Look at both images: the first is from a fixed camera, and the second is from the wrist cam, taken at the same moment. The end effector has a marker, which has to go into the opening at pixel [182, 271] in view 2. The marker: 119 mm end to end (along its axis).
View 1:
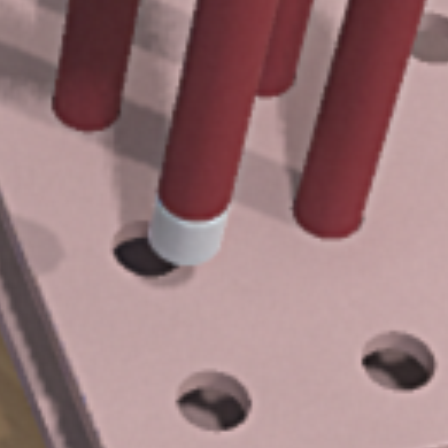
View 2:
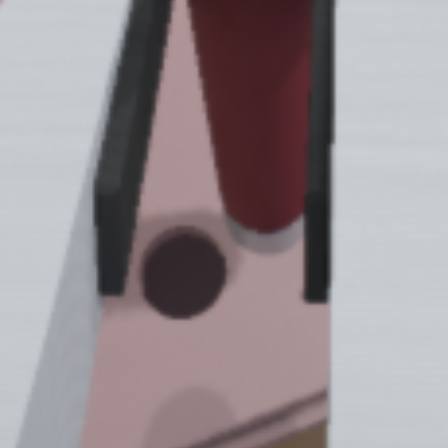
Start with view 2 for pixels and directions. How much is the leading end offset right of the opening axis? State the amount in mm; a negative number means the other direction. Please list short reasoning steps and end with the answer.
Leading end at [268, 209], opening at [182, 271]
Gap along the axis ≈ 17.7 mm
Pushed straight in, it lands at [270, 243]
Its miss has a component of 87.4 px right
Scale that way ≈ 7.19 px/mm
Offset = 87.4 / 7.19 = 12.2 mm
Answer: 12.2
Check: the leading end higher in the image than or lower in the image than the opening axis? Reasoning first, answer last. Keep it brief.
Leading end at [268, 209], opening at [182, 271]
Gap along the axis ≈ 17.7 mm
Pushed straight in, it lands at [270, 243]
Its miss has a component of 28.0 px up in the image
Scale that way ≈ 7.63 px/mm
Offset = 28.0 / 7.63 = 3.7 mm
Answer: higher
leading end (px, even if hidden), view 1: [183, 240]
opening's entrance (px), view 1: [147, 248]
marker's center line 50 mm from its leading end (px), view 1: [230, 28]
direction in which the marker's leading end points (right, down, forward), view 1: [-0.05, 0.54, 0.84]
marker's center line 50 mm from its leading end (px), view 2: [257, 80]
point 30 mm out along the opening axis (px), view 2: [166, 214]
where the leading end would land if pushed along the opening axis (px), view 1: [169, 307]
